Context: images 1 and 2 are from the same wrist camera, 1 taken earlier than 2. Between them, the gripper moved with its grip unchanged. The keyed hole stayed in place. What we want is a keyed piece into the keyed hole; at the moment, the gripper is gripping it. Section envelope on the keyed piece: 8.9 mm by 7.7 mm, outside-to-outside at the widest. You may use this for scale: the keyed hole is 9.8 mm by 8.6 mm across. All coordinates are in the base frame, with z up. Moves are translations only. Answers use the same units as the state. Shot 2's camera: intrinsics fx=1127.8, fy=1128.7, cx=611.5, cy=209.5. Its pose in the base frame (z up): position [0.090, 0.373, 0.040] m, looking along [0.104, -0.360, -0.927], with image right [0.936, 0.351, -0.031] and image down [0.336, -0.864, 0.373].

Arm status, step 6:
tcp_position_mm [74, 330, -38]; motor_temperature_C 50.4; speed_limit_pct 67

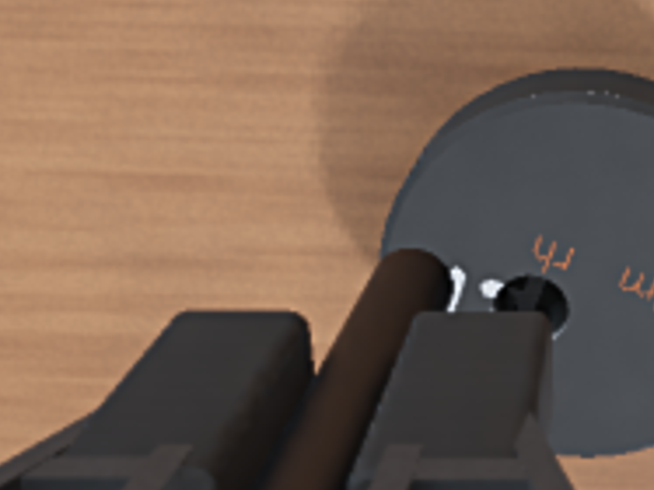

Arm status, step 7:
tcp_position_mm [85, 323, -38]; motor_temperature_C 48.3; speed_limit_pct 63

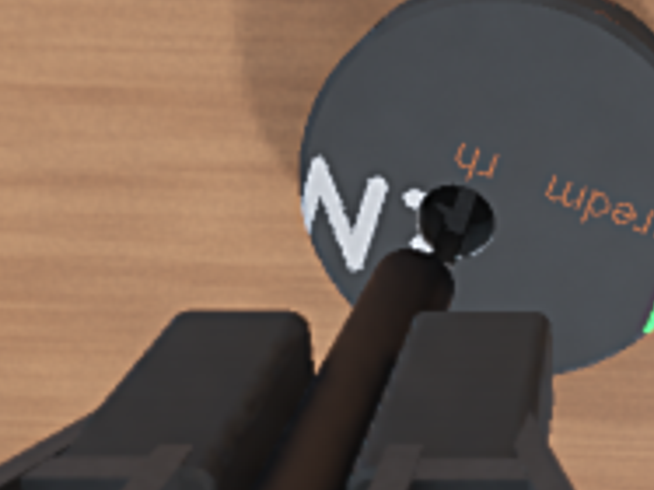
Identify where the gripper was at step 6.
[74, 330, -38]
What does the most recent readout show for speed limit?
63%
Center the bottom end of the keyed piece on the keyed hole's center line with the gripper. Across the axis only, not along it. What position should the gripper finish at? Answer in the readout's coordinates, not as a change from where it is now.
[86, 322, -38]
